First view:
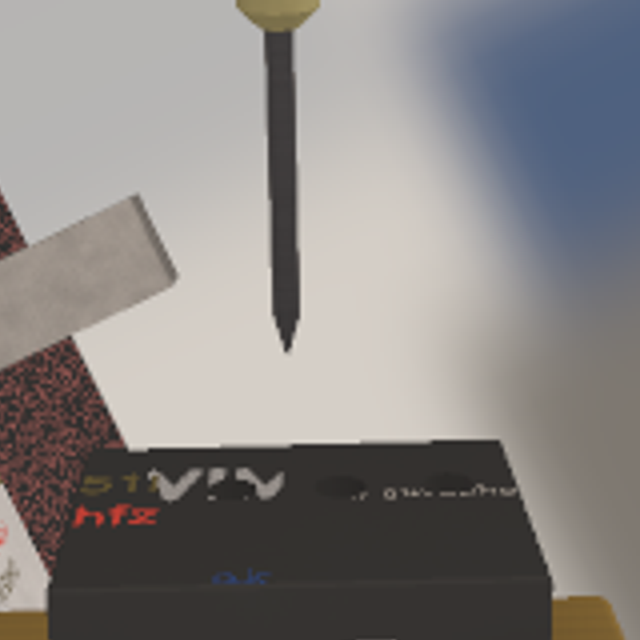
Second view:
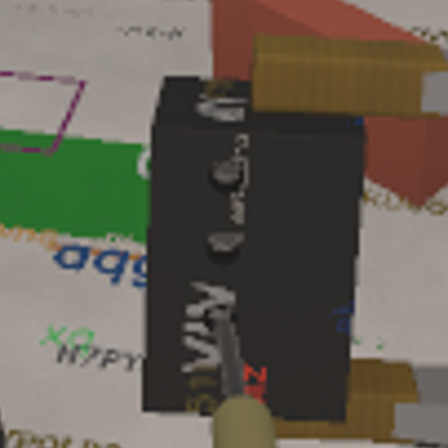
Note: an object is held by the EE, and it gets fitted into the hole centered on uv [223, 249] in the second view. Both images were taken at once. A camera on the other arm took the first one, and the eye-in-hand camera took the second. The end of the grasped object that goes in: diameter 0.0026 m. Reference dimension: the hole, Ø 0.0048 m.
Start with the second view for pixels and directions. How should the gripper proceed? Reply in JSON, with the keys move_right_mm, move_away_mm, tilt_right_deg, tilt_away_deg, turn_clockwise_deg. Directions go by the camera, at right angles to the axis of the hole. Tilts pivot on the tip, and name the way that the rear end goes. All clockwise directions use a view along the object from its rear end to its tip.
{"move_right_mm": -0.7, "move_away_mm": -4.5, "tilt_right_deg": -5, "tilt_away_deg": 1, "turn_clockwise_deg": 0}
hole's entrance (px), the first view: [339, 486]
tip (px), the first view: [287, 352]
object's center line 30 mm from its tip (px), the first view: [279, 32]
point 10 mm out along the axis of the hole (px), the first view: [337, 387]
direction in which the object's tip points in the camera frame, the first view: [0.03, 0.93, 0.35]
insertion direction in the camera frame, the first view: [0.04, 0.96, 0.26]
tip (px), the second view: [222, 317]
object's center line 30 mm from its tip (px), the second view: [240, 416]
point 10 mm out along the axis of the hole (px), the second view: [220, 274]
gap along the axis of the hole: 13.8 mm
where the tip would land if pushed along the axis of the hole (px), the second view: [225, 280]
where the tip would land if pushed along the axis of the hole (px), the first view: [291, 490]
